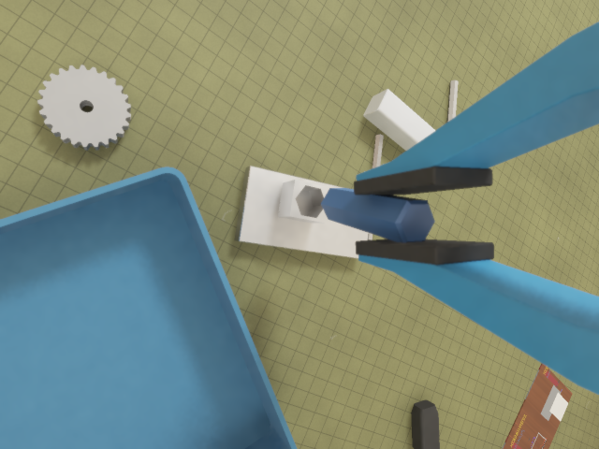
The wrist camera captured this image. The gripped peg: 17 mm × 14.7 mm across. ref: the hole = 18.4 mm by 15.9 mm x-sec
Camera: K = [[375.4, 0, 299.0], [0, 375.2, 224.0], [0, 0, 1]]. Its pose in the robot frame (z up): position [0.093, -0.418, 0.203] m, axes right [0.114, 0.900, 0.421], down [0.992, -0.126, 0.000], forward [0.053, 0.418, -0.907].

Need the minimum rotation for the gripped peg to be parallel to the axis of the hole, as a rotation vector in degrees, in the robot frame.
[-2, -9, 0]
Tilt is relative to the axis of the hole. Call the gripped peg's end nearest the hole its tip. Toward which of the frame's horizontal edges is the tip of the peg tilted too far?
Toward the top edge
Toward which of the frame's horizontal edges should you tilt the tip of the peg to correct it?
Toward the bottom edge
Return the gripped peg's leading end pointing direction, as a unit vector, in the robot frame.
[-0.16, 0.04, -0.99]
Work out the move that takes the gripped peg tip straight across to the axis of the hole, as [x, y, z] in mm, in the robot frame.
[-2.2, -0.4, 0.0]
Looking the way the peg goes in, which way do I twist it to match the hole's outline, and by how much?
Clockwise, 11°
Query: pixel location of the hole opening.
(311, 201)
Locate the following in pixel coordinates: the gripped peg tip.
(335, 203)
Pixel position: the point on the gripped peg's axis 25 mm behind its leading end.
(365, 210)
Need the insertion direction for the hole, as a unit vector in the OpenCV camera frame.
[-0.42, 0.00, 0.91]
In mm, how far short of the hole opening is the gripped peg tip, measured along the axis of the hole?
24.4 mm
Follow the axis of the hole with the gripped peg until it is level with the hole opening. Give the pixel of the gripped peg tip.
(312, 205)
